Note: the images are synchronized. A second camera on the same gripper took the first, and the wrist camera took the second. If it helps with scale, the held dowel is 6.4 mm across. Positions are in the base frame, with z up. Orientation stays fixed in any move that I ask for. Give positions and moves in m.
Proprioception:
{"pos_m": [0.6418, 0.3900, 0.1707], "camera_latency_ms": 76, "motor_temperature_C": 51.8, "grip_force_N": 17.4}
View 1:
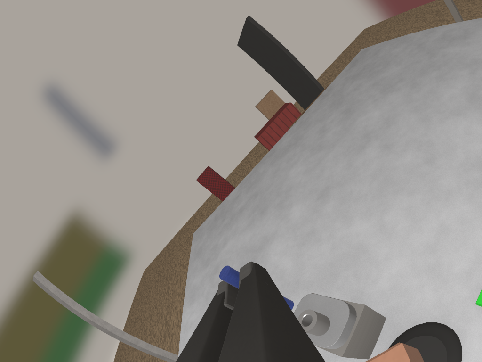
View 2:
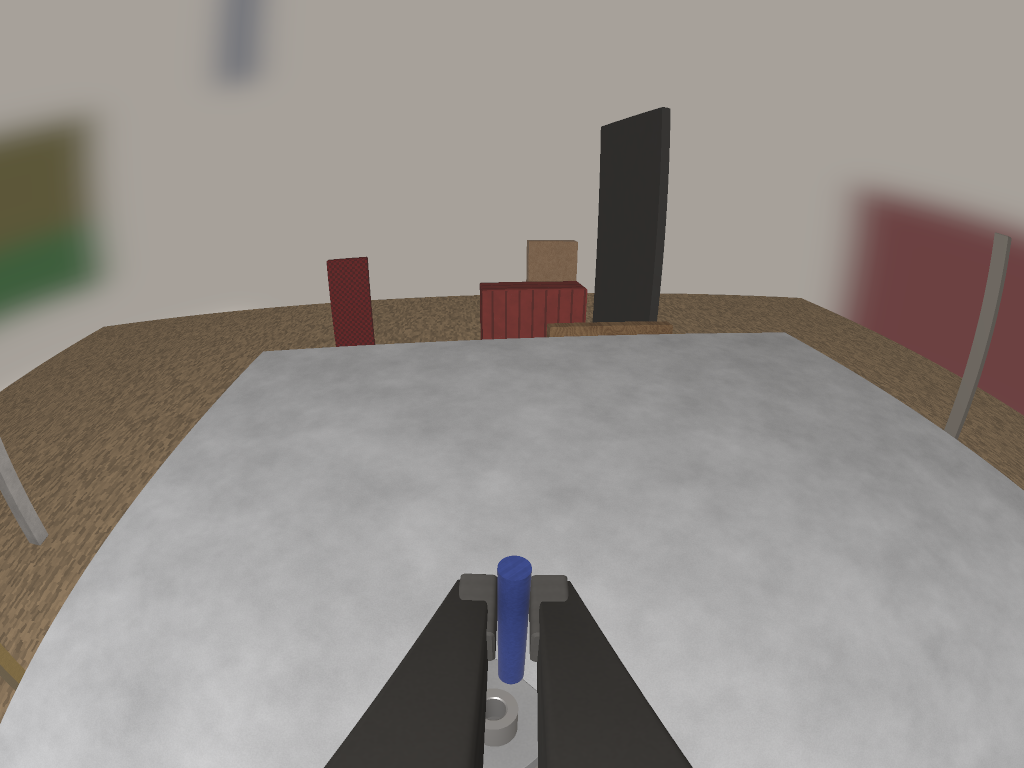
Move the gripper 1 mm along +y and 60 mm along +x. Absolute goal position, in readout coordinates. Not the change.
[0.7018, 0.3910, 0.1707]
